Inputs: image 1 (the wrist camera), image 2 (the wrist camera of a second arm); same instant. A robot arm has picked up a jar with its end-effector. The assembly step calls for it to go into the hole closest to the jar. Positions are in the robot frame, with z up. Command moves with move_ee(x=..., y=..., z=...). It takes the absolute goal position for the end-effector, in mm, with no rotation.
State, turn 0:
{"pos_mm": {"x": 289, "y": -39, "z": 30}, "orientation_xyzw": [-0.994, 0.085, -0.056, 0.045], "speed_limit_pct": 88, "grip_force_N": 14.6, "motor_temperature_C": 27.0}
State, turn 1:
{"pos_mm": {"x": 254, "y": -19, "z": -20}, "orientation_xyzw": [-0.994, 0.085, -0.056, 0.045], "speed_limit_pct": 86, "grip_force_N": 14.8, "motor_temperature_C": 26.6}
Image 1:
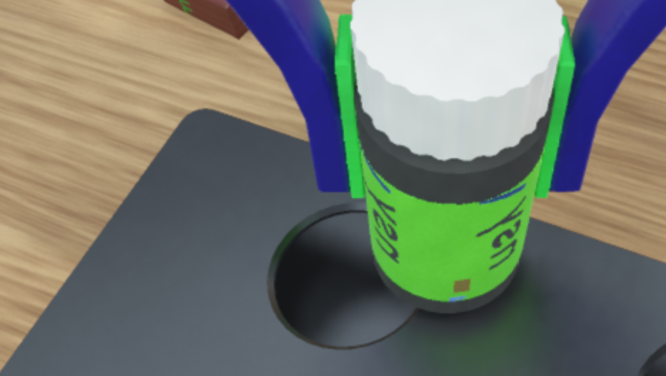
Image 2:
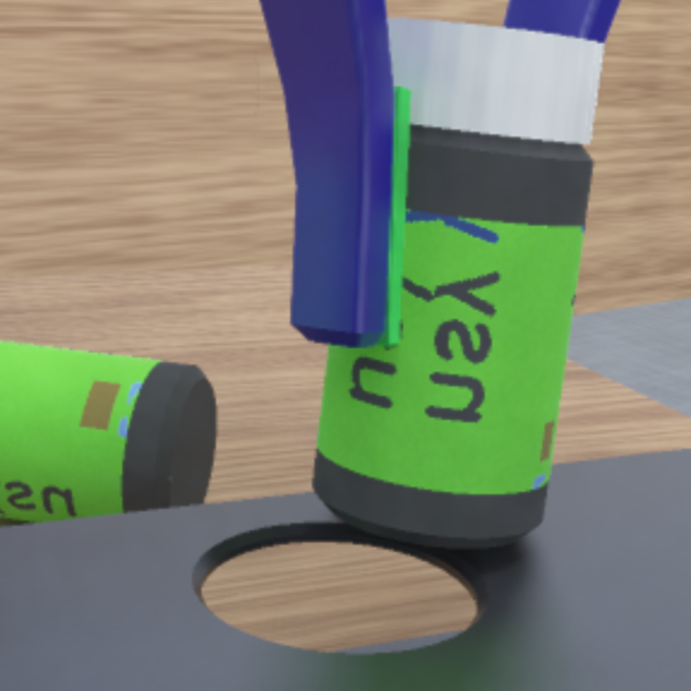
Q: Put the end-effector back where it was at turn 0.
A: move_ee(x=289, y=-39, z=30)
